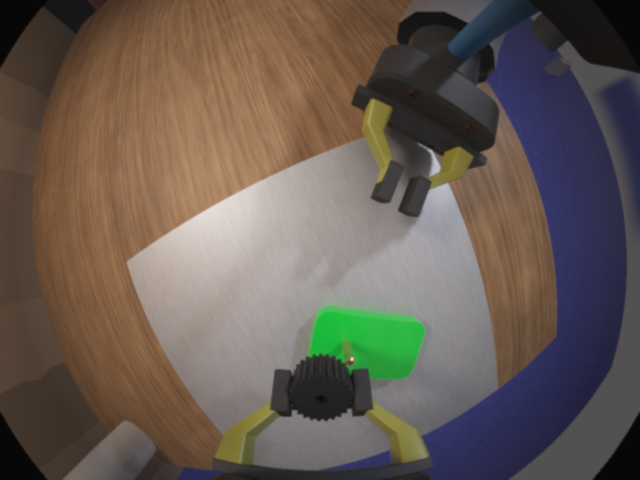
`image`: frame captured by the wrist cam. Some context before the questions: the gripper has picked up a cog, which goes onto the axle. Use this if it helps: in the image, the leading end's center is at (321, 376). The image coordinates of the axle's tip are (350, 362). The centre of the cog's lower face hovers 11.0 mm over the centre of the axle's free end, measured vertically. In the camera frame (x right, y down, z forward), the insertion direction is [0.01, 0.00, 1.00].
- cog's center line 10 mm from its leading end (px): (321, 387)
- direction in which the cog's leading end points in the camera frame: [0.01, 0.00, 1.00]
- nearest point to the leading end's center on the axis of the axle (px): (352, 373)
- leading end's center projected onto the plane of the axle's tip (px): (321, 365)
